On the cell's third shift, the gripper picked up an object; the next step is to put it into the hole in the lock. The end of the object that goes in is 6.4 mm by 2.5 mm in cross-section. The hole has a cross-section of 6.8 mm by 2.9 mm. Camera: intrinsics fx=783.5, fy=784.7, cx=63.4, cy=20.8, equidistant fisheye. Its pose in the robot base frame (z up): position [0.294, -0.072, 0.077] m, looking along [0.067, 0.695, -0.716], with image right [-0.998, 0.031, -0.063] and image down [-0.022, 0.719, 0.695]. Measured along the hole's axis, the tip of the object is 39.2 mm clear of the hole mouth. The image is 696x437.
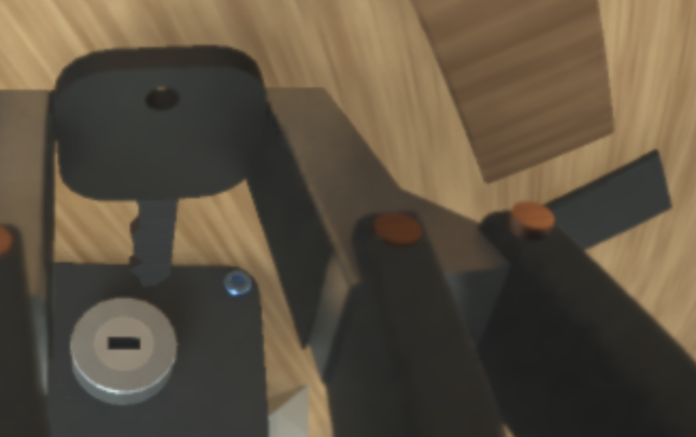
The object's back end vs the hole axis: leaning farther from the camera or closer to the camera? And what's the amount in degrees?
2° farther

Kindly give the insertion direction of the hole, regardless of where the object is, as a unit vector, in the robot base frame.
[0.00, 1.00, 0.00]

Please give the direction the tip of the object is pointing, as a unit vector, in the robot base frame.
[-0.02, 1.00, 0.03]

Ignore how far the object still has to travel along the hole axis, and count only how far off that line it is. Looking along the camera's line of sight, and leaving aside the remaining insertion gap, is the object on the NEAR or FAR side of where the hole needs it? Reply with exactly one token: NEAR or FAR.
NEAR

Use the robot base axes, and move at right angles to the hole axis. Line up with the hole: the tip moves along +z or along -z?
-z

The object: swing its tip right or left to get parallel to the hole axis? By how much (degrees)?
1° left

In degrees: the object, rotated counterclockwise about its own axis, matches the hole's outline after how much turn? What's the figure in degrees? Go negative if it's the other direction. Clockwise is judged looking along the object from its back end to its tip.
-4

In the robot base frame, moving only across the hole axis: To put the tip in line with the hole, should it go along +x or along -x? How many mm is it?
3 mm +x
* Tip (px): (148, 279)
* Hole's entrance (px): (124, 343)
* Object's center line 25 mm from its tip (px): (154, 189)
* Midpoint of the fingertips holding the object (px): (154, 136)
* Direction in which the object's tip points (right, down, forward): [0.05, 0.74, 0.67]
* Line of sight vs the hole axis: 23°
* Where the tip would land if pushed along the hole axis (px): (136, 365)
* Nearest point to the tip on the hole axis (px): (131, 252)
